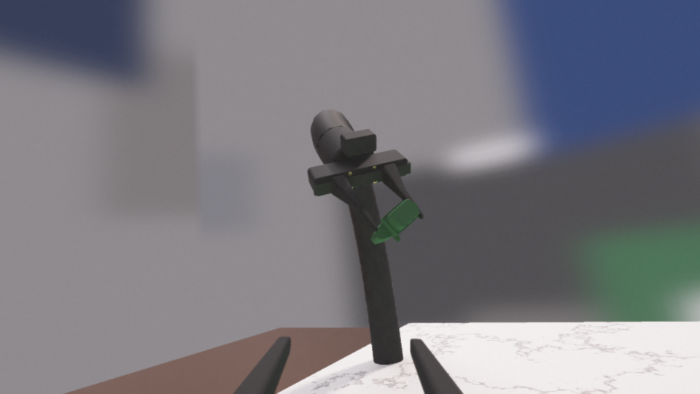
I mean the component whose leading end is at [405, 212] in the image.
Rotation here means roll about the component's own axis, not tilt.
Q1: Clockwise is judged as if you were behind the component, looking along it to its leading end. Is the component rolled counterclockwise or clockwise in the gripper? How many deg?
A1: Clockwise, 24°
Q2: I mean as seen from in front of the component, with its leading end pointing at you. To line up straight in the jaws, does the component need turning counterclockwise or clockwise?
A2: Clockwise
